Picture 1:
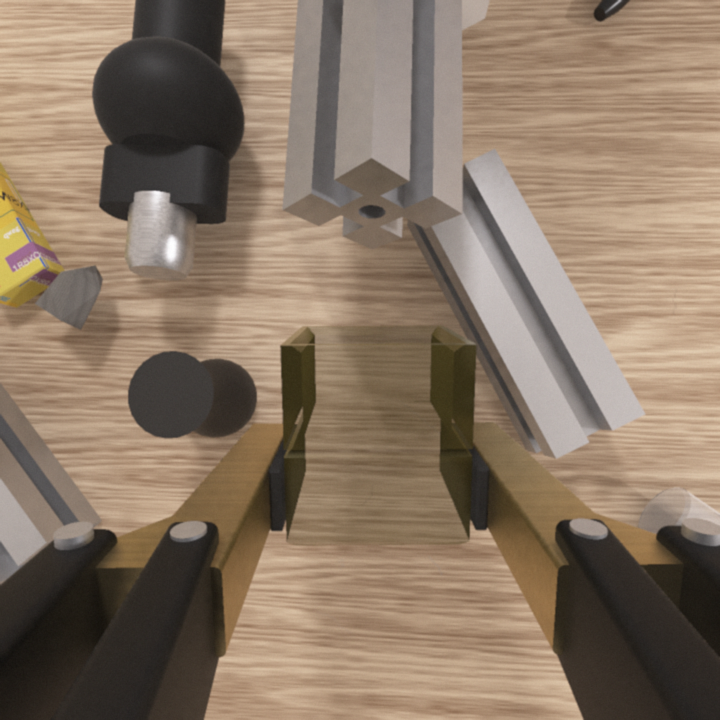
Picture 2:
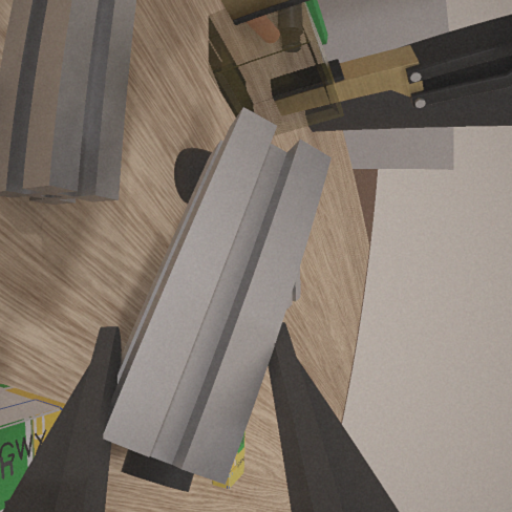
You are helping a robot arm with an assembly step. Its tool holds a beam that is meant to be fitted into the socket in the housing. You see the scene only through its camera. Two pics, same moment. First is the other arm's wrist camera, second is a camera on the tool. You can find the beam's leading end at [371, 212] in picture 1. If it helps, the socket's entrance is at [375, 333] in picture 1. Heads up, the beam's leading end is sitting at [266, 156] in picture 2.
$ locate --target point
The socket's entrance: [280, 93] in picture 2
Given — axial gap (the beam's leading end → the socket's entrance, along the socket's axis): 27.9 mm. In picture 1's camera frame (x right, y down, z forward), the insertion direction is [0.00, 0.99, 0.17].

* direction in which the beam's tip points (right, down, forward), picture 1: [-0.04, 0.98, -0.19]
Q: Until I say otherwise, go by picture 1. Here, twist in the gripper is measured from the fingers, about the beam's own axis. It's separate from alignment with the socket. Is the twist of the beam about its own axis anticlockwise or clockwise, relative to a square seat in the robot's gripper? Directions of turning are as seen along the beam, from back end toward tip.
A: clockwise
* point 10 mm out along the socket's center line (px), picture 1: [375, 289]
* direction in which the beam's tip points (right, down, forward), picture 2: [0.35, -0.87, 0.33]
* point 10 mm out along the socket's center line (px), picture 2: [283, 111]
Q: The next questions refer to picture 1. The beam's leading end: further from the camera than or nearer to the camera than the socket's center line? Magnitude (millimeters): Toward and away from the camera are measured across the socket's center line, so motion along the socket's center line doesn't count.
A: further, 7 mm
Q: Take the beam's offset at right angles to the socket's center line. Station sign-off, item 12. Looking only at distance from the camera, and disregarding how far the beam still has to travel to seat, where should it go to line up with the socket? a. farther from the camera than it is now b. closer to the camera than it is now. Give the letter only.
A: b
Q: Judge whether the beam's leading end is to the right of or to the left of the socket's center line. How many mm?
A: left, 1 mm
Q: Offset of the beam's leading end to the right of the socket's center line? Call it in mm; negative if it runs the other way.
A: -1
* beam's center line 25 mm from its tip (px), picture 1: [375, 117]
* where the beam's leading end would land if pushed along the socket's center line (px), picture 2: [261, 100]
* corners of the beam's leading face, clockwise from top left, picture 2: [243, 107], [331, 157], [285, 197], [209, 156]
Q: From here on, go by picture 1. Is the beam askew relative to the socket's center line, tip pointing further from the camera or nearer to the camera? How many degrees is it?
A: nearer, 21°
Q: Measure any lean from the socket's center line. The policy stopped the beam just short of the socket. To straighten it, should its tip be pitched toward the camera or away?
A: Its tip should be pitched away from the camera.
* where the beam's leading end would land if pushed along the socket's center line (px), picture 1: [372, 330]
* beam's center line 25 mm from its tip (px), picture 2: [242, 220]
